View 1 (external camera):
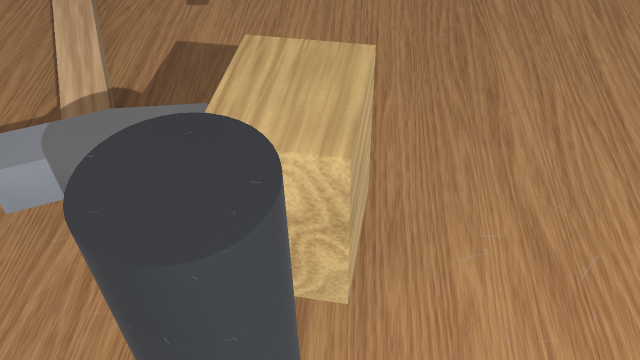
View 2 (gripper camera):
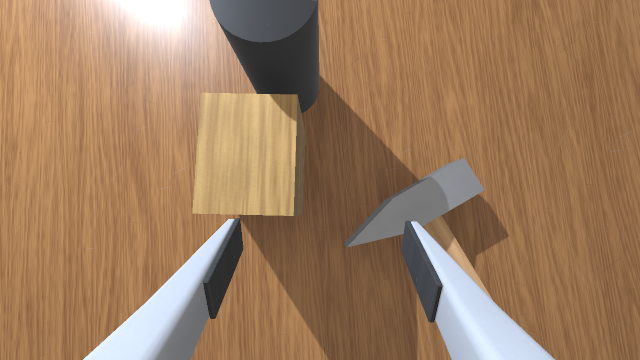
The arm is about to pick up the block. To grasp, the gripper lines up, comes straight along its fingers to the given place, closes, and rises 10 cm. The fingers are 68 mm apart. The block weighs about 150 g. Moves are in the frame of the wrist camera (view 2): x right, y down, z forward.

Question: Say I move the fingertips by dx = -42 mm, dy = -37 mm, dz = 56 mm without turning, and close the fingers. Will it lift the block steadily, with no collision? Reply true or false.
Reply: true

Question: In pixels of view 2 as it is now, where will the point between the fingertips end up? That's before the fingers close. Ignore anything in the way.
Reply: (252, 157)
